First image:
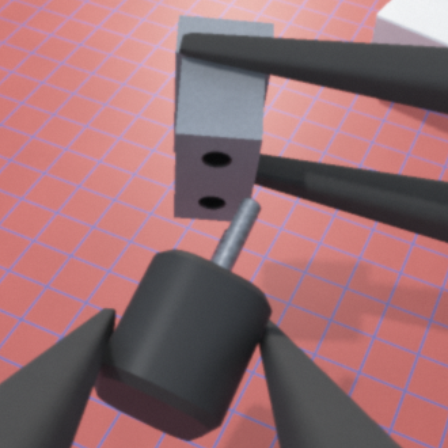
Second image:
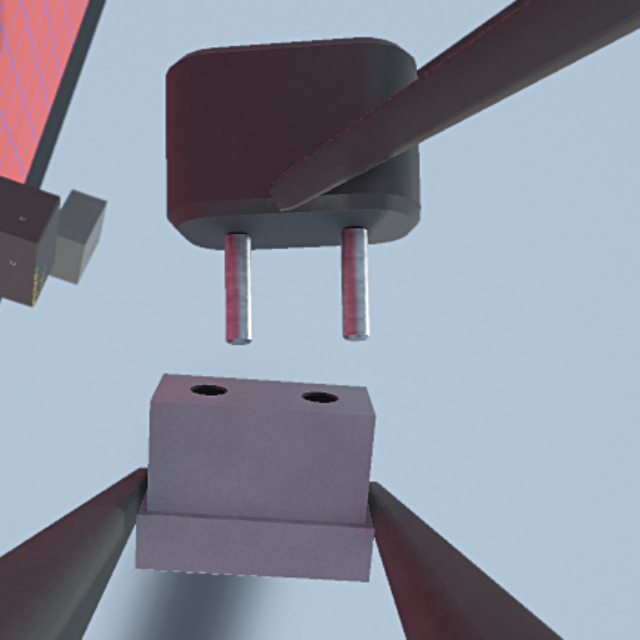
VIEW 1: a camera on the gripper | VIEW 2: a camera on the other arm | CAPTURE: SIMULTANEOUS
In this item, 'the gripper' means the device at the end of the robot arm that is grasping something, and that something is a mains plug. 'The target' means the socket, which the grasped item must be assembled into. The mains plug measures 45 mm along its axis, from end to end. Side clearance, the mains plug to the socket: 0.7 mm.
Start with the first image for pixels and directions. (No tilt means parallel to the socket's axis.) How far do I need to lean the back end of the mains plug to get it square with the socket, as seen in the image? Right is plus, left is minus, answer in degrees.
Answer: 22°
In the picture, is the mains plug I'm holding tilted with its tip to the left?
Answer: No
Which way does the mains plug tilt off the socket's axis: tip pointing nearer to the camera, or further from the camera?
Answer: Nearer
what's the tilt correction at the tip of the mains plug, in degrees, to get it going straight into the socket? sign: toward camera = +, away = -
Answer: -4°
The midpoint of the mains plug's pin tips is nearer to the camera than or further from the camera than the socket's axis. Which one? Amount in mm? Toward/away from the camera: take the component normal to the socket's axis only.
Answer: Nearer, 4.4 mm
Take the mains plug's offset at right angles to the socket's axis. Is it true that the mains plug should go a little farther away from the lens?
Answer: Yes
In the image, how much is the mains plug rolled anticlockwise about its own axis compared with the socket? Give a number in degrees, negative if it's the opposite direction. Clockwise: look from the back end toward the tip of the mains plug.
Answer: -8
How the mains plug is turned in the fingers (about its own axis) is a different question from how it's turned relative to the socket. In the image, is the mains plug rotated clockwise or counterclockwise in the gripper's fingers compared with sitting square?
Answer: clockwise
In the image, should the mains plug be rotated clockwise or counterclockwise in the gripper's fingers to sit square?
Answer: counterclockwise
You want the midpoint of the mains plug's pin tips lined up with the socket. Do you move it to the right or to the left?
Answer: Left
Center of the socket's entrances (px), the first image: (214, 182)
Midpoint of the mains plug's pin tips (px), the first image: (243, 218)
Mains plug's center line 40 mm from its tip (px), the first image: (159, 390)
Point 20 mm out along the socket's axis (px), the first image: (209, 264)
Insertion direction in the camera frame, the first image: [0.05, -0.90, 0.44]
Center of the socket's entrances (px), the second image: (264, 393)
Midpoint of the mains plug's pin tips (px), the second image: (297, 341)
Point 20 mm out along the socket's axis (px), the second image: (272, 276)
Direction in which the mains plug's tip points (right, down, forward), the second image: [0.02, 1.00, -0.08]
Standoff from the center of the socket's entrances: 10.9 mm
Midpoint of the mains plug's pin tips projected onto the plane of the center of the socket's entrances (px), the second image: (292, 406)
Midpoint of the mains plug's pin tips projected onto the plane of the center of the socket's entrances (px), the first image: (245, 173)
